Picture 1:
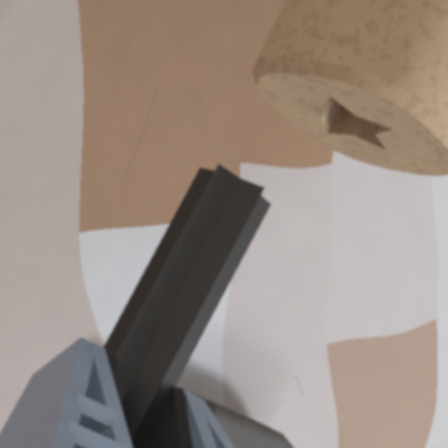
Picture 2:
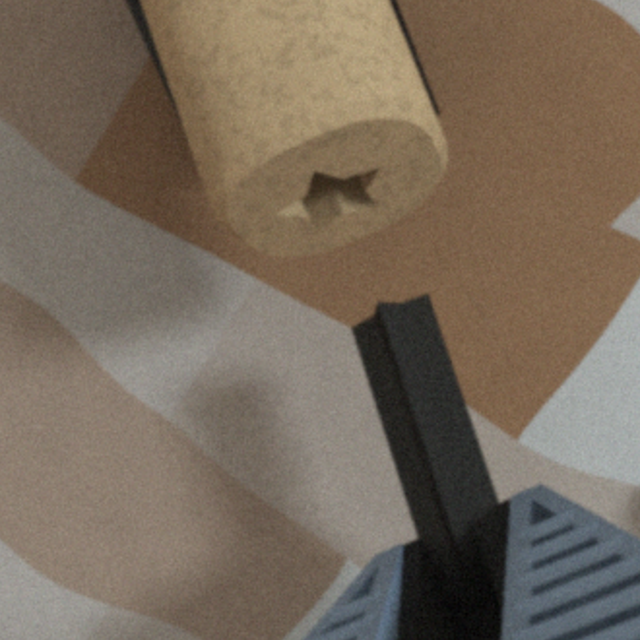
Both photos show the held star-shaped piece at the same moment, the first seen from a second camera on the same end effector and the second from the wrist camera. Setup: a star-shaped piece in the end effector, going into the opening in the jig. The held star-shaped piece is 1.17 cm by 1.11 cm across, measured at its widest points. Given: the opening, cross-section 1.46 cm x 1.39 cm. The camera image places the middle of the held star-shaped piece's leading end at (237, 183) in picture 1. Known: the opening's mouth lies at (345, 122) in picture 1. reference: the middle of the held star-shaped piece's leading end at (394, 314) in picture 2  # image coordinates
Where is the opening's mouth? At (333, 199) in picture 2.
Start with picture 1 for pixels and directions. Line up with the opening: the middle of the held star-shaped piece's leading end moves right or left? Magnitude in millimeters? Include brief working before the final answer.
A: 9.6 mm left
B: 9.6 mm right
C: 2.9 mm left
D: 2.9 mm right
Tip at (237, 183), opening at (345, 122)
Gap along the axis ≈ 11.4 mm
Pushed straight in, it lands at (271, 113)
Its miss has a component of 70.1 px left
Scale that way ≈ 7.27 px/mm
Offset = 70.1 / 7.27 = 9.6 mm
Answer: B
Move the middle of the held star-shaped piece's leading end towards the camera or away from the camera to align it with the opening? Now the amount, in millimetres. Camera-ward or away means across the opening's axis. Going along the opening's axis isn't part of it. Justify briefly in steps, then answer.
Picture 1: tip at (237, 183), opening at (345, 122)
Picture 2: tip at (394, 314), opening at (333, 199)
Let g be the gap along the axis, d the offset away from picture 1's camera, and s the offset to the right in picture 1
s ≈ -9.7 mm
In picture 1 it looks 13.8 mm out along the axis: 0.95 g + 0.31 d + 0.01 s = 13.8
In picture 2 it looks 2.3 mm across the axis (right is positive): 0.81 d + 0.59 s = 2.3
Solving: g = 11.4 mm, d = 9.9 mm
Answer: towards, 9.9 mm
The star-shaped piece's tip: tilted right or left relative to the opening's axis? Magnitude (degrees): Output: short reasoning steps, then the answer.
Tip at (237, 183)
30 mm back along its center line: (138, 367)
If it were straight, that would be at (144, 370)
The difference has a component of 6.2 px left
At about 7.12 px/mm, that's 6.2 / 7.12 = 0.9 mm
Its tail end leans asin(0.9 / 30) = 2° that way, so its tip points right
Answer: right, 2°
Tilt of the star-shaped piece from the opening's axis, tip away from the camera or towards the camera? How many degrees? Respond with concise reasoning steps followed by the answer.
If it were straight, the star-shaped piece would be seen about 77° from end-on
It's seen about 76° from end-on
Its tail end leans 77 - 76 = 1° towards the camera, so its tip points away from the camera
Answer: away, 1°
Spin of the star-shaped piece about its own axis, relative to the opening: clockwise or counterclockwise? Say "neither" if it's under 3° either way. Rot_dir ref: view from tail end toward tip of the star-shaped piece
counterclockwise
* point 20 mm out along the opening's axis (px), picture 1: (280, 255)
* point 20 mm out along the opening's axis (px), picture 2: (385, 340)
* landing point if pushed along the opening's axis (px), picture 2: (366, 241)
